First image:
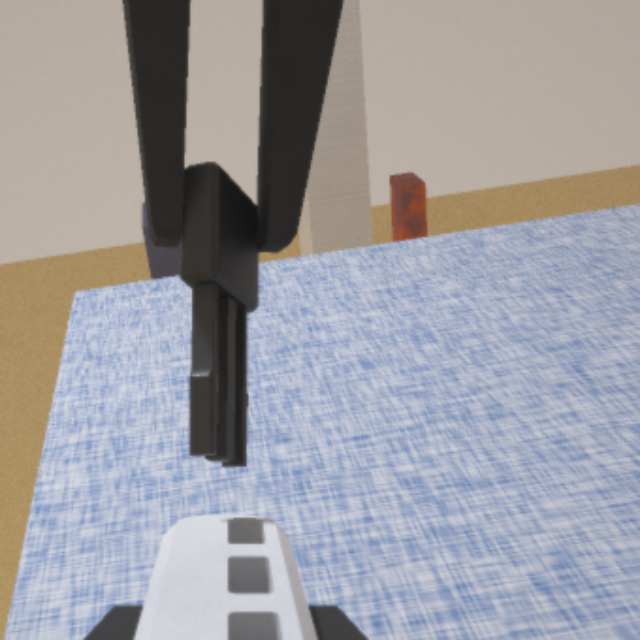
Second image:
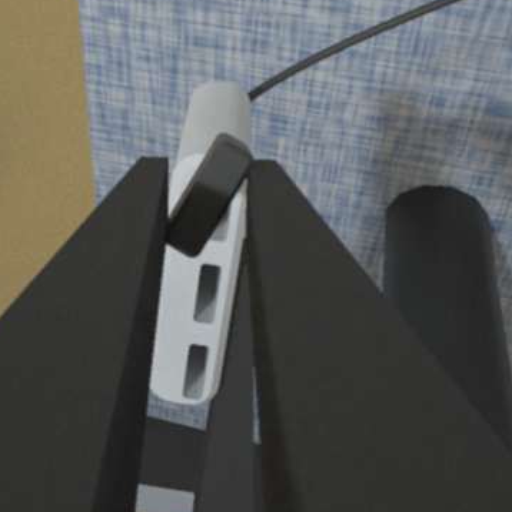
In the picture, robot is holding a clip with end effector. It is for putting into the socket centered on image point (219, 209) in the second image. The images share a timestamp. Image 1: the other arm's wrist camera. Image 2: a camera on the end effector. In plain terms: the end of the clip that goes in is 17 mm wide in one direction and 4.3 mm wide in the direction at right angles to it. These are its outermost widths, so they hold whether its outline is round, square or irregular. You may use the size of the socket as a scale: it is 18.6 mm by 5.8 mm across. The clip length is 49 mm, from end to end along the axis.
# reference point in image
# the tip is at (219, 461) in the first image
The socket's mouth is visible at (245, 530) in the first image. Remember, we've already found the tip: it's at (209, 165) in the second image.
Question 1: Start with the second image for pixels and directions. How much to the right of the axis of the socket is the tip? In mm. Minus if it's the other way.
-3.7
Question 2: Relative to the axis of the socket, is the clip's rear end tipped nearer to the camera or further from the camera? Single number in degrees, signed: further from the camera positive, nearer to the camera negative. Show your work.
If it were straight, the clip would be seen about 24° from end-on
It's seen about 7° from end-on
Its rear end leans 24 - 7 = 17° nearer to the camera, so its tip points further from the camera
Answer: -17
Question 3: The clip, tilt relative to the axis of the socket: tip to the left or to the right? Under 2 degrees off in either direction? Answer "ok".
ok
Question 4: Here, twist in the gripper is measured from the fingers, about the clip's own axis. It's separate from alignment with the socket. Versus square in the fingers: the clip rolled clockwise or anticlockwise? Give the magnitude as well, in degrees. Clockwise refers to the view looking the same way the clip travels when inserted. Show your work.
Across its tip, its midline runs from (201, 161) to (217, 170)
Square in the fingers, that would run from (200, 165) to (218, 165)
So it's rolled about 30° clockwise
Answer: clockwise, 30 degrees
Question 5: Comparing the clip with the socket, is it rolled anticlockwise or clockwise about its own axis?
clockwise
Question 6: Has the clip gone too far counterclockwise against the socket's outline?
No
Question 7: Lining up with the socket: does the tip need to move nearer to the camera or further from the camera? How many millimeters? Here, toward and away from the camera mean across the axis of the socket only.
further, 15.8 mm
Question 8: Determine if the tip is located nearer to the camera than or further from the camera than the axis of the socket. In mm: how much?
nearer, 15.8 mm
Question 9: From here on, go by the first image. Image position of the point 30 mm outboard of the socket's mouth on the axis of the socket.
(246, 337)
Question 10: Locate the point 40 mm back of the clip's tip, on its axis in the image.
(221, 236)
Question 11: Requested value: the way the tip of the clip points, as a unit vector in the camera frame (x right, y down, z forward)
[-0.01, 0.99, -0.10]
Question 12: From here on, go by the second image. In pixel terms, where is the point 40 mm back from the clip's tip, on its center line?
(209, 191)
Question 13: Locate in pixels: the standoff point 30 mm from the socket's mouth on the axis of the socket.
(214, 274)
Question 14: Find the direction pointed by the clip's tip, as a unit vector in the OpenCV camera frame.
[0.02, 0.00, 1.00]
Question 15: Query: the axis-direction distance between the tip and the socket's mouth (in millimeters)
8.6 mm
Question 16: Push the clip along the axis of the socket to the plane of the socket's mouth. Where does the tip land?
(211, 151)
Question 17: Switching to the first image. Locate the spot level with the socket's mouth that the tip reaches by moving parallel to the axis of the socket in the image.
(219, 510)
